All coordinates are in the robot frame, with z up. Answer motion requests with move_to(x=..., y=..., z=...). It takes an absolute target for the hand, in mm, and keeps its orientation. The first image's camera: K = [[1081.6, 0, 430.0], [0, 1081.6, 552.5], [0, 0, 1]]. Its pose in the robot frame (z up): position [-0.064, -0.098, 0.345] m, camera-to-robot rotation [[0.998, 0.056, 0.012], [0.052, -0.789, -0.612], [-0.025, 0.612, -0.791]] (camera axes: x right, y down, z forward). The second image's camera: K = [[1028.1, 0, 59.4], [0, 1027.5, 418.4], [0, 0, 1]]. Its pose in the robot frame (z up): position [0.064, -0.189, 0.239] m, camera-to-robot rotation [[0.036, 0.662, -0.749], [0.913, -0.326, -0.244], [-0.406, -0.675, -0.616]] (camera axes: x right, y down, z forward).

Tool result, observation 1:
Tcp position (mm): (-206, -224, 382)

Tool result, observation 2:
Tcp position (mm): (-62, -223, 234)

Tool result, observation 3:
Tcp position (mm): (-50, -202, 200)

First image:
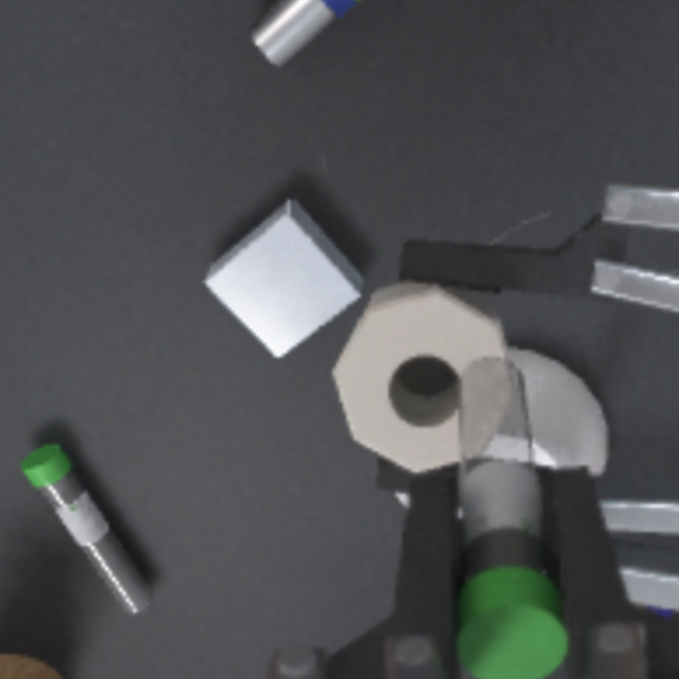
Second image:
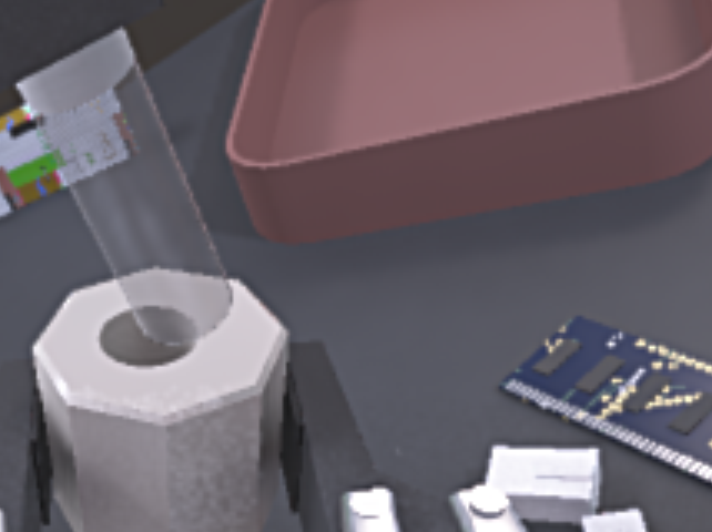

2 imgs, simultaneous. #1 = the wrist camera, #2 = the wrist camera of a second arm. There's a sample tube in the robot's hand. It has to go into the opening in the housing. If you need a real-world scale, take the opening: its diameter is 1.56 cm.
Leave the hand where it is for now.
move_to(x=-50, y=-202, z=200)

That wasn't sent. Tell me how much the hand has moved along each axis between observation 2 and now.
(12, 21, -34)

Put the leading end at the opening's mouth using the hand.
move_to(x=-63, y=-211, z=189)
